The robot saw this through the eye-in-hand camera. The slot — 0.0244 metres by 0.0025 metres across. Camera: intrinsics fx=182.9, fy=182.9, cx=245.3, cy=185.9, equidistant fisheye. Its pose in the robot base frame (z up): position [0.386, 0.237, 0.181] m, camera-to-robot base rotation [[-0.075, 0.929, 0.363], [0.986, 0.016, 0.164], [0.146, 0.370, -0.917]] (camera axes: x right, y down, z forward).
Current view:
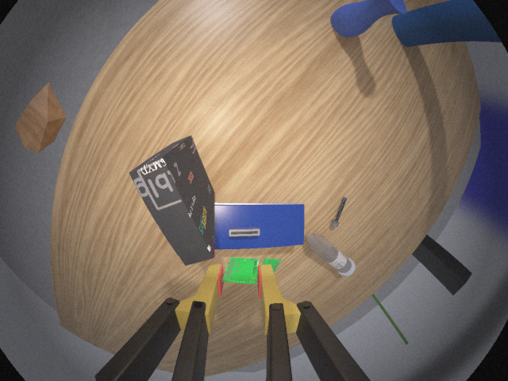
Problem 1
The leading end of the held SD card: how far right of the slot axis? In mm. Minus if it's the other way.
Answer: -2
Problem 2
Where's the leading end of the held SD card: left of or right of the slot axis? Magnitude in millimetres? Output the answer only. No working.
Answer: 2 mm left
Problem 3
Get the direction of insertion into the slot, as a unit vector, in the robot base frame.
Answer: [0.45, 0.00, -0.89]
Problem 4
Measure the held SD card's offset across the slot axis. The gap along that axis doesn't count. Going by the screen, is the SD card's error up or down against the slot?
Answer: The error is down on the screen.
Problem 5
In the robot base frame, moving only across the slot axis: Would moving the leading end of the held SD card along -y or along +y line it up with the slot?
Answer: +y
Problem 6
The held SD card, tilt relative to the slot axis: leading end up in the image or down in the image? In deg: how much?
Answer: 14° up
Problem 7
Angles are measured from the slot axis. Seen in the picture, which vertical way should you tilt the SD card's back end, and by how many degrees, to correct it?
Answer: Up, 14°
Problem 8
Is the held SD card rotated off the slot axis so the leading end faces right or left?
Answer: right
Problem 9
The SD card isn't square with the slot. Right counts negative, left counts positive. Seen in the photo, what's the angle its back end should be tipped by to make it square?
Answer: -16°
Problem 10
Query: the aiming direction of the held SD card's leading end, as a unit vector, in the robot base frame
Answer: [0.20, 0.27, -0.94]
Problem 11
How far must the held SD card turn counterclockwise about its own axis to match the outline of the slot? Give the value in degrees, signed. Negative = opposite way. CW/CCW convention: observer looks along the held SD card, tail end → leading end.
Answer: 0
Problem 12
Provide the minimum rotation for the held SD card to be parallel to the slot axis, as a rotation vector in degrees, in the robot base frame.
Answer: [-14, -14, -7]
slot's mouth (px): [244, 232]
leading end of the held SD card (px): [244, 259]
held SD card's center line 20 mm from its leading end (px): [241, 272]
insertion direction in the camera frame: [-0.16, 0.08, 0.98]
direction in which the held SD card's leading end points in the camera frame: [0.12, -0.15, 0.98]
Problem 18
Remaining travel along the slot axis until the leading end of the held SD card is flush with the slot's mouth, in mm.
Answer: Hard to tell from nearly end-on: about 2 to 19 mm. A look from the side would settle it.
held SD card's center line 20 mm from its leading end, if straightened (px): [249, 267]
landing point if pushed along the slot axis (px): [242, 254]
